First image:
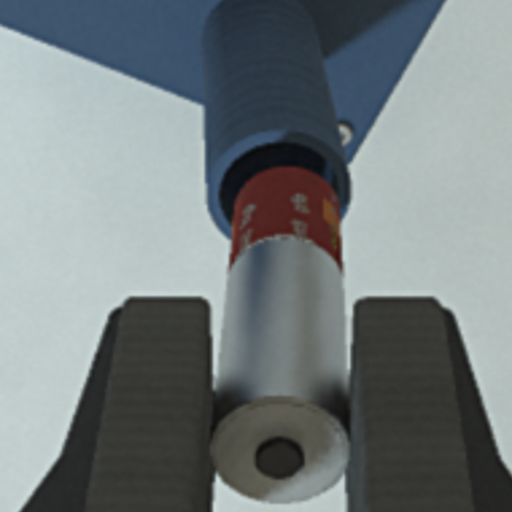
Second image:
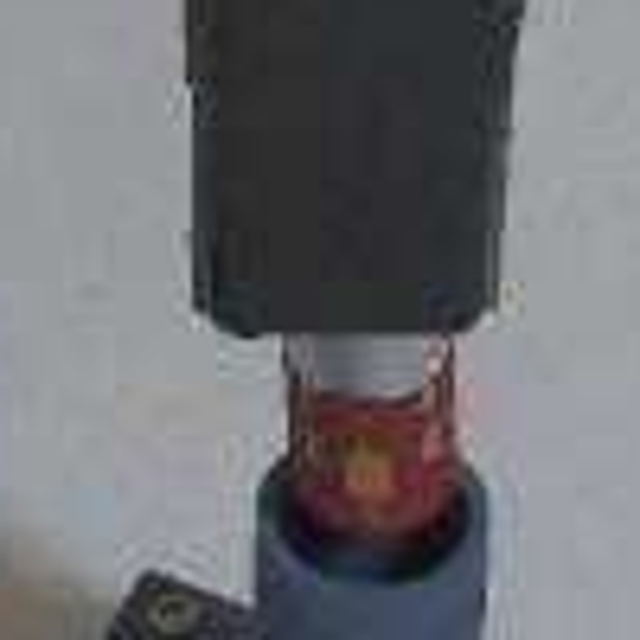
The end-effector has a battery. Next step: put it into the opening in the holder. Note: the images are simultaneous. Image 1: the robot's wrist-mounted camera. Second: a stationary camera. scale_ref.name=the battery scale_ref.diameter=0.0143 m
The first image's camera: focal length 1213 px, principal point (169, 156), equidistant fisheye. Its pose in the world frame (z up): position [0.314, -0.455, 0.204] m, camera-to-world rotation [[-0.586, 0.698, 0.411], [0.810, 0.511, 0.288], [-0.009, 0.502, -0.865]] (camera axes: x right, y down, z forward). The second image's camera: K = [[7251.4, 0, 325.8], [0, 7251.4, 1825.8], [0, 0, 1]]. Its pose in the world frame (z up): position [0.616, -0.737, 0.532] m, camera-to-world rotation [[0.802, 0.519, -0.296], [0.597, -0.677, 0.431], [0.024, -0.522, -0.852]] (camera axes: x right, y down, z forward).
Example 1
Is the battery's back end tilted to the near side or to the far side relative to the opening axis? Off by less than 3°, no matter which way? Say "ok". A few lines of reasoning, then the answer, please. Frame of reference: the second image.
Leading end at (375, 468)
10 mm back along its center line: (370, 395)
If it were straight, that would be at (378, 387)
The difference has a component of 8.0 px to the near side
At about 8.94 px/mm, that's 8.0 / 8.94 = 0.9 mm
Its back end leans asin(0.9 / 10) = 5° that way, so its leading end points to the far side
Final answer: near side
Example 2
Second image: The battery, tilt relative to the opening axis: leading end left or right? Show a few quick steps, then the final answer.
Leading end at (375, 468)
10 mm back along its center line: (370, 395)
If it were straight, that would be at (378, 387)
The difference has a component of 7.7 px left
At about 11.94 px/mm, that's 7.7 / 11.94 = 0.6 mm
Its back end leans asin(0.6 / 10) = 3° that way, so its leading end points right
Final answer: right
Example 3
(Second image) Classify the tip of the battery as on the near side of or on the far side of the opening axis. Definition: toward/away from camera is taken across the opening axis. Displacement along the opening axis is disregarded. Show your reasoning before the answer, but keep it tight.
The second image: leading end at (375, 468), opening at (372, 512)
The first image: leading end at (287, 212), opening at (279, 194)
Let g be the gap along the axis, d the offset away from the second image's camera, and s the offset to the right in the second image
s ≈ 0.0 mm
In the second image it looks 3.6 mm out along the axis: 0.67 g + 0.75 d = 3.6
In the first image it looks 0.8 mm across the axis (right is positive): 0.98 d - 0.18 s = 0.8
Solving: g = 4.5 mm, d = 0.8 mm
Final answer: far side
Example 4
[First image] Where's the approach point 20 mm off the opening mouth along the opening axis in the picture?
(289, 279)
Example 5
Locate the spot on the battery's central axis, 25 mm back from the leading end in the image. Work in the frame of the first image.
(284, 315)
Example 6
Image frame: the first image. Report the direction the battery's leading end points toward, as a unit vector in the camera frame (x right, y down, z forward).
[0.10, -0.44, 0.89]
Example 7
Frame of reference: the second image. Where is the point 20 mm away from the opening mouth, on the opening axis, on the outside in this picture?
(380, 349)
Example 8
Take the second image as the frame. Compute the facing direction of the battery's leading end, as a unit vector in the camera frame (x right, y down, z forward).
[0.04, 0.45, 0.89]
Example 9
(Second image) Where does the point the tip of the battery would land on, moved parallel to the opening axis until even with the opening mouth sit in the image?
(373, 505)
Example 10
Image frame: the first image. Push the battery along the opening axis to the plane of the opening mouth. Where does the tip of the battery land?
(284, 194)
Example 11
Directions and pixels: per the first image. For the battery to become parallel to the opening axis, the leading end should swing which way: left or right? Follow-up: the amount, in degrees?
4° left
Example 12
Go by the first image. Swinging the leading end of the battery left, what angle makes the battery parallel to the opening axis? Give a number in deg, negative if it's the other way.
4
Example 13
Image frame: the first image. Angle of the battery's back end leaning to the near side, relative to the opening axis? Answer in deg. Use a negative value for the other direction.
5
